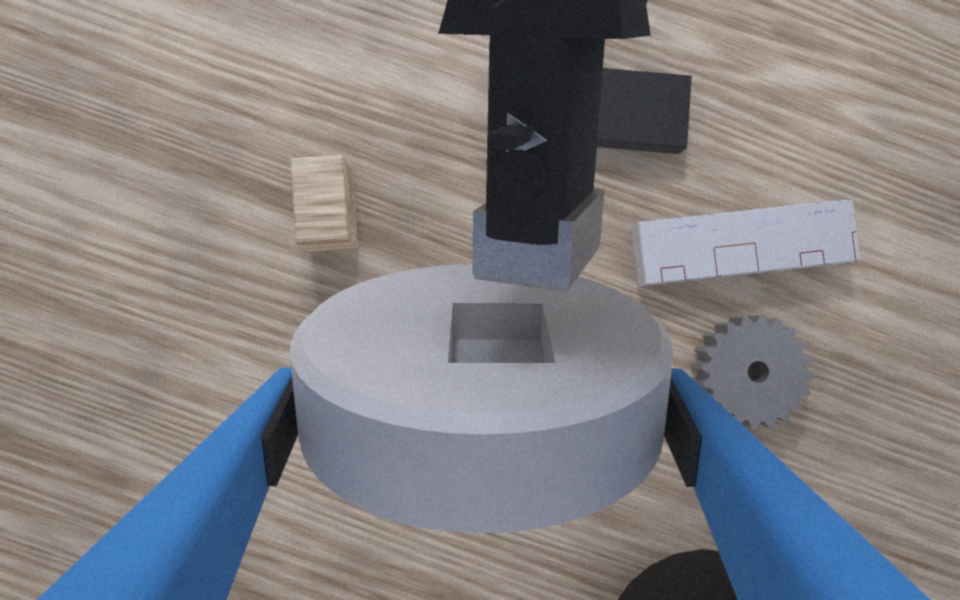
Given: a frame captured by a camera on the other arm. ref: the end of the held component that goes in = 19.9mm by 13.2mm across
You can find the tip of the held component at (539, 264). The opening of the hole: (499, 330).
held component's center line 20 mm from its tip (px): (547, 121)
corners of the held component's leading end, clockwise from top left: (475, 279), (517, 241), (596, 251), (567, 292)
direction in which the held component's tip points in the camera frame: [-0.02, 0.93, 0.36]
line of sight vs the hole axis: 66°
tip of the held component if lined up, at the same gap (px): (500, 265)
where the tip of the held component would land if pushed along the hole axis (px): (537, 329)
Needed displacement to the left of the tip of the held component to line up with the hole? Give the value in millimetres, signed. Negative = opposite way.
6
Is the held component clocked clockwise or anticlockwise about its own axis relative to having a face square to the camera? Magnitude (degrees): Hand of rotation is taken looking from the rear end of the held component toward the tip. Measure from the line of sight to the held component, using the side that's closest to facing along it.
15° clockwise
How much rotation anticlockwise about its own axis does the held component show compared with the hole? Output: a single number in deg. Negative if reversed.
-20
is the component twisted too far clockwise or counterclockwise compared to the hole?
clockwise
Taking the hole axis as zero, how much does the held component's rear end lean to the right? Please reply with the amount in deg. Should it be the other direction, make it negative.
1
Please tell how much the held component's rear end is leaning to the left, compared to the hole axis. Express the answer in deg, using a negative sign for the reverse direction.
-1
